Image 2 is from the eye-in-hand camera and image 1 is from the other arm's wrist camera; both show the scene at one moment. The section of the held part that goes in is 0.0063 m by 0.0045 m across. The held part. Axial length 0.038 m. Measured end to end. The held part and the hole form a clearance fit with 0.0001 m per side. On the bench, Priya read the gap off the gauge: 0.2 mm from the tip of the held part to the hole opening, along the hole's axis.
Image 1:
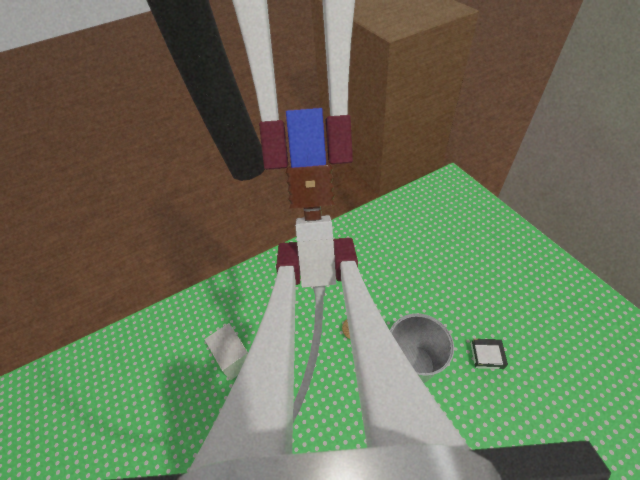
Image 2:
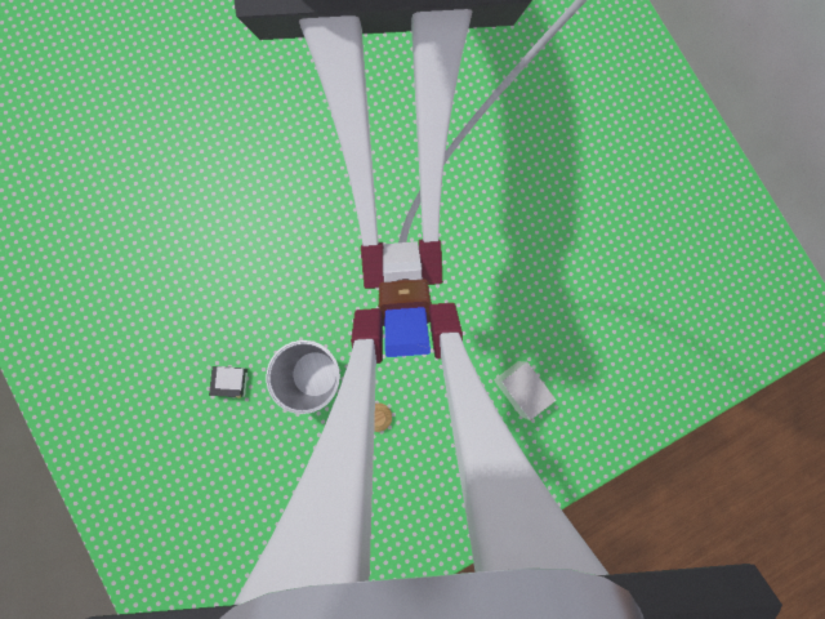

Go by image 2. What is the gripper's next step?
It's lined up and straight, so guide it straight in.
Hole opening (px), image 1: (313, 219)
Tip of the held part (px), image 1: (313, 219)
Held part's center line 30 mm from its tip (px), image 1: (305, 133)
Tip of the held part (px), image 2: (403, 285)
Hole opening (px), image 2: (403, 284)
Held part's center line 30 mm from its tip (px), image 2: (406, 334)
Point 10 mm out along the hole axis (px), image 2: (404, 299)
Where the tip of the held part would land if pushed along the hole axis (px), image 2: (403, 284)
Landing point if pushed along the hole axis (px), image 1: (313, 219)
